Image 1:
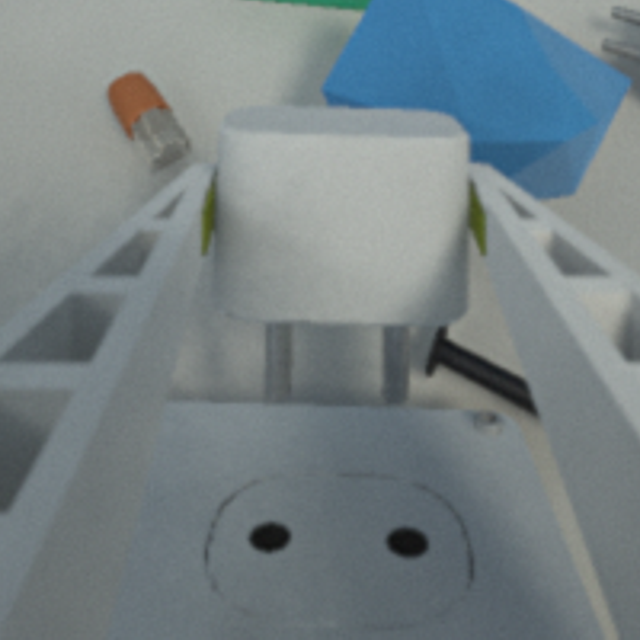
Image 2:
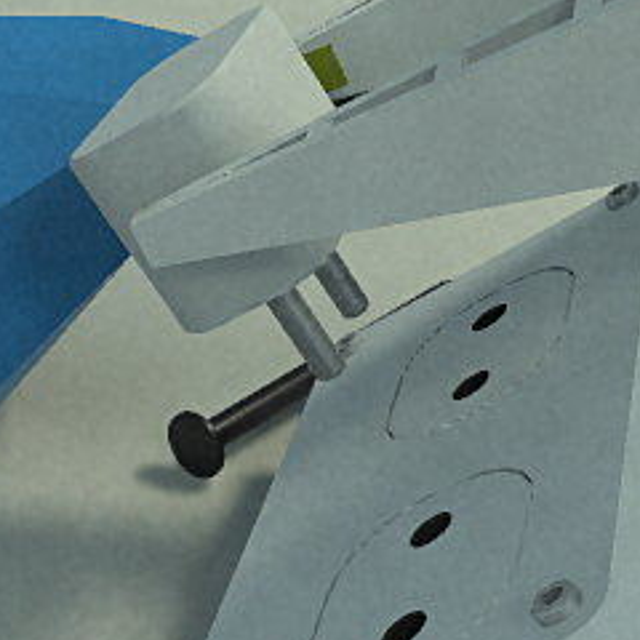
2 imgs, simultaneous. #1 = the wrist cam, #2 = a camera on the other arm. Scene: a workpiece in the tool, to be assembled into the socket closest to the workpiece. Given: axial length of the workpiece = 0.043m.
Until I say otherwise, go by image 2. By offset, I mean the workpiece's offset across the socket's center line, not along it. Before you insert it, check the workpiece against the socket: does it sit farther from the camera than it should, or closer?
Farther
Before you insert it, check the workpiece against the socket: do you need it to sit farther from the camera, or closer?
Closer
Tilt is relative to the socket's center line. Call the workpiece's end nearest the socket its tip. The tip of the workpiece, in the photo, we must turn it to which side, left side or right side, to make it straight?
right
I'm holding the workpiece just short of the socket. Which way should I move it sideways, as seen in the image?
Right.
